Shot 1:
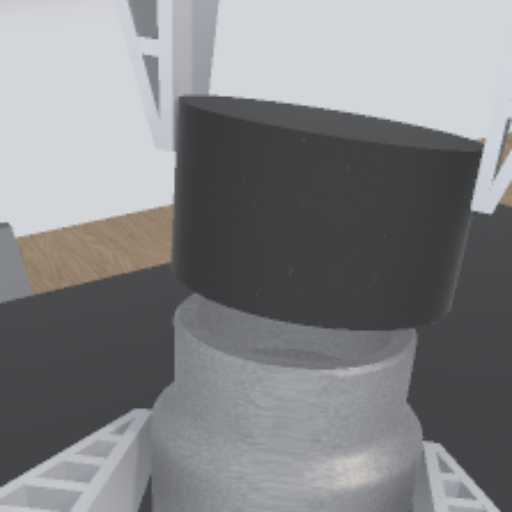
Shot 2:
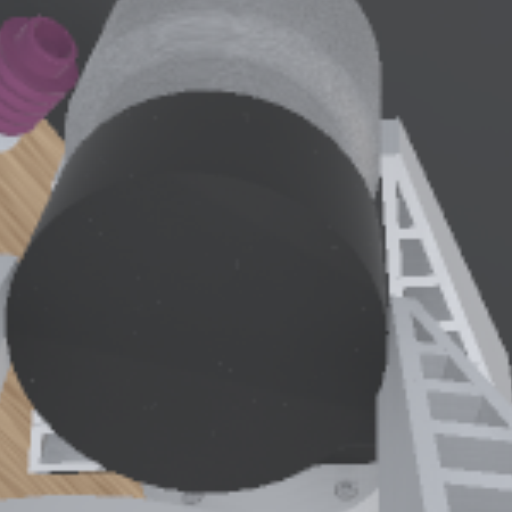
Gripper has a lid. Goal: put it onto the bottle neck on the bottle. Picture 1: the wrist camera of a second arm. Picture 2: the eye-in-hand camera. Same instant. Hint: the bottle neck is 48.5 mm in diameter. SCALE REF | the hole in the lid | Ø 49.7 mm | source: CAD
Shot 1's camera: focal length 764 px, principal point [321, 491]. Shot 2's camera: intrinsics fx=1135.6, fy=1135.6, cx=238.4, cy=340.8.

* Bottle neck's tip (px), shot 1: [297, 318]
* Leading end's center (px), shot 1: [312, 282]
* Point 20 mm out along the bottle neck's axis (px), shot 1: [306, 215]
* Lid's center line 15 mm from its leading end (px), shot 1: [323, 202]
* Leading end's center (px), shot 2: [212, 249]
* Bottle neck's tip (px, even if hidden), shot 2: [205, 231]
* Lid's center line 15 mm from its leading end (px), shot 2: [204, 296]
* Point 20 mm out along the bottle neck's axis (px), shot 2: [189, 300]
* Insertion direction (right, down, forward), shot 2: [0.10, -0.61, 0.78]
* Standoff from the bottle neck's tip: 0.0072 m
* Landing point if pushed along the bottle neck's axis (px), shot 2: [217, 225]
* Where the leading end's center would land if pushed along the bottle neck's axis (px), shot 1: [309, 317]
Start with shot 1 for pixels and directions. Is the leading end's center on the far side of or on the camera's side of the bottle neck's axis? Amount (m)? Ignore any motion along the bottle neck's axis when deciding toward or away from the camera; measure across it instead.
0.0009 m to the far side
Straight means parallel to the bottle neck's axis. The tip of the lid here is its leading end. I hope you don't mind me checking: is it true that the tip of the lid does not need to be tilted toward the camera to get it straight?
Yes
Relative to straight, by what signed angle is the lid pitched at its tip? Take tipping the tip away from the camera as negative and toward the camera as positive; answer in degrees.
+4°
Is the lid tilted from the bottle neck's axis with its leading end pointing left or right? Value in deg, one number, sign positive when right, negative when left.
-2
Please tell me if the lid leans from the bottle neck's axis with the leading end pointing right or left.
Left
